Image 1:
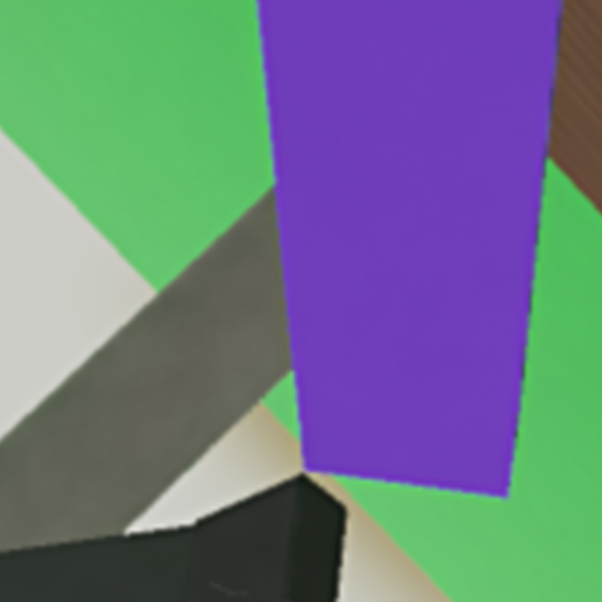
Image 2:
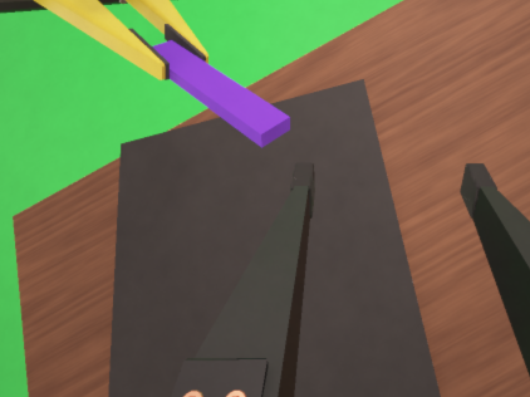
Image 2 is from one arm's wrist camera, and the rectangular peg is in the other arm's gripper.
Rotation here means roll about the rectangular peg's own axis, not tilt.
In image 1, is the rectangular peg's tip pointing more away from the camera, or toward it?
away
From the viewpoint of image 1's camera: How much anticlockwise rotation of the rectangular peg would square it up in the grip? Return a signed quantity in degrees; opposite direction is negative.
9
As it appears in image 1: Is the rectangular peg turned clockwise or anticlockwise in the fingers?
clockwise
